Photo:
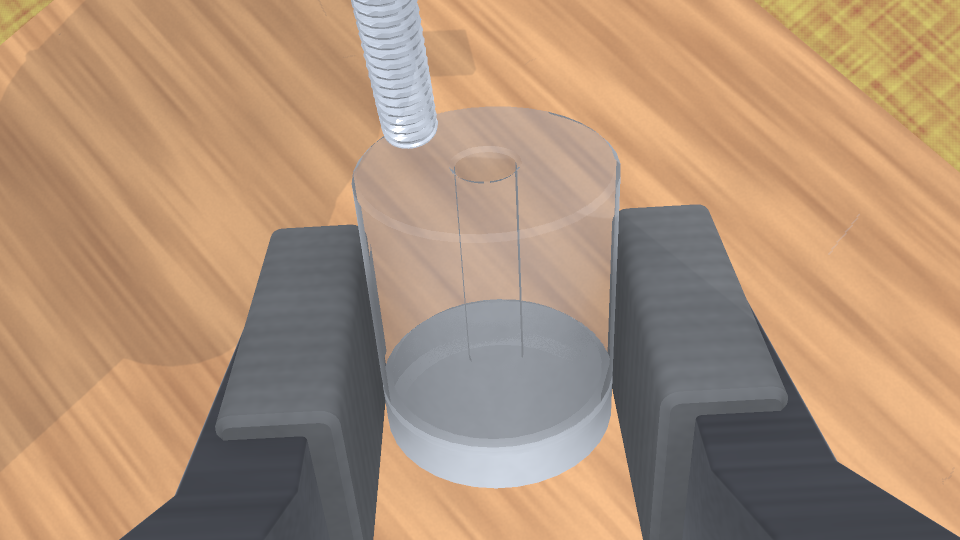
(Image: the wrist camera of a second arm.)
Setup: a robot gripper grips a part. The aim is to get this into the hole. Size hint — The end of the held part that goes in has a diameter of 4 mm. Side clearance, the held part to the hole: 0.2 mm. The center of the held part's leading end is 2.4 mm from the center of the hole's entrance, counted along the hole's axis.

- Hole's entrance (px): (485, 163)
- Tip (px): (410, 129)
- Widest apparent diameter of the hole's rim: 63 px
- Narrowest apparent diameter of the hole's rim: 31 px
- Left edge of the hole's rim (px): (453, 165)
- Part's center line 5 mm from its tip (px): (399, 77)
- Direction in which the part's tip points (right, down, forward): [0.09, 0.56, 0.83]
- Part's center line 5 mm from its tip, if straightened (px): (403, 62)
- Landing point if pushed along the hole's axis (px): (413, 159)
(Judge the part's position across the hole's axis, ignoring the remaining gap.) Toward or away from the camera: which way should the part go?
Toward the camera
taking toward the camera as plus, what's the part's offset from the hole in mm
-1.4 mm
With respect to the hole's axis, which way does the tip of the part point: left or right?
Right
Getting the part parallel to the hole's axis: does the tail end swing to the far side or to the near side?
Far side
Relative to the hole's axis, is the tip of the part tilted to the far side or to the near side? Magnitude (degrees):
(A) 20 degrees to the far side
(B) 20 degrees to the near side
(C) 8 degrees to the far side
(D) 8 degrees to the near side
A
